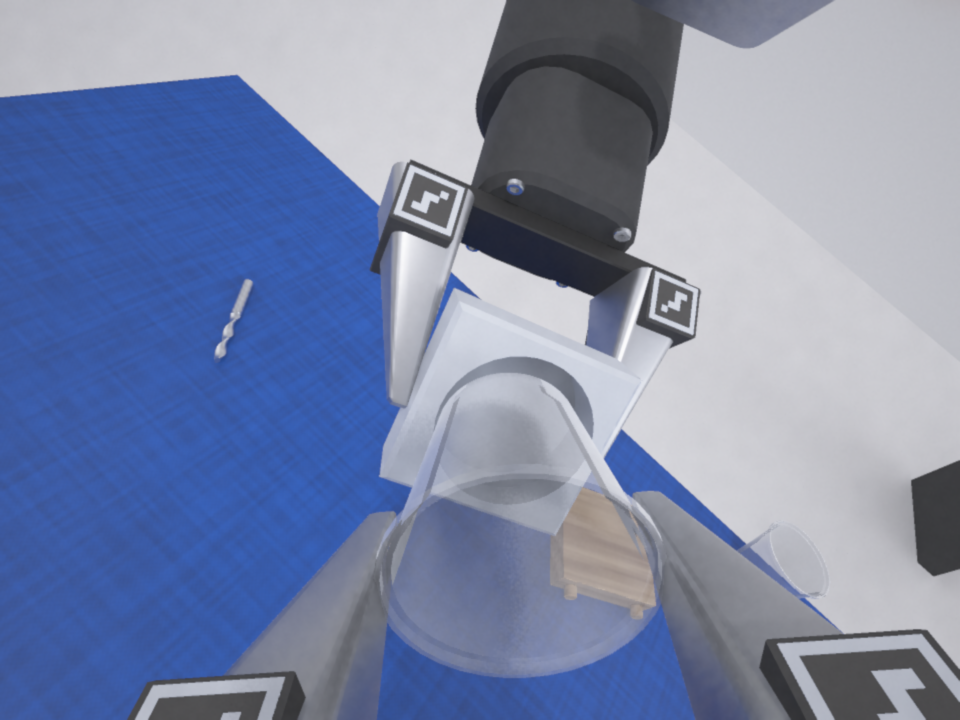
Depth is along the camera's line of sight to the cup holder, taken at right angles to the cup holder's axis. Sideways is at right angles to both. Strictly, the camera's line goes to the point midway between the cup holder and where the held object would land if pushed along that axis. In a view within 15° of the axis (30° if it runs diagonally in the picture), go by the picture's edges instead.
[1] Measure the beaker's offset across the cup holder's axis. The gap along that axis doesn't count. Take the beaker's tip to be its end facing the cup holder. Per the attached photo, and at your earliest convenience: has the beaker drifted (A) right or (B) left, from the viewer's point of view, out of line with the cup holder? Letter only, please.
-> B
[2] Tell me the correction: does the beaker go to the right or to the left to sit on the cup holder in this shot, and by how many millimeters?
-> To the right, 2 millimeters
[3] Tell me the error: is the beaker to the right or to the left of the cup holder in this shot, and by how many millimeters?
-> To the left, 2 millimeters
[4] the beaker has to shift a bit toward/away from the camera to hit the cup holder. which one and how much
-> away, 6 mm
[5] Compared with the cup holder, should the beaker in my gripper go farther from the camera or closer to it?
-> It should go farther from the camera.
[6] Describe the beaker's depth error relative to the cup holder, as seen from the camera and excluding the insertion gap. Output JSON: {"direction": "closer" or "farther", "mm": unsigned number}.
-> {"direction": "closer", "mm": 6}
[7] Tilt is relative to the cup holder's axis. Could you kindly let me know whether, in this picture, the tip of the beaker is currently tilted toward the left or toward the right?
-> The tip is tilted toward the right.
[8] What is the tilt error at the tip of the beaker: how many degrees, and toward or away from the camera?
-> 7° toward the camera
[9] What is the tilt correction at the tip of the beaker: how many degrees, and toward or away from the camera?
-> 7° away from the camera
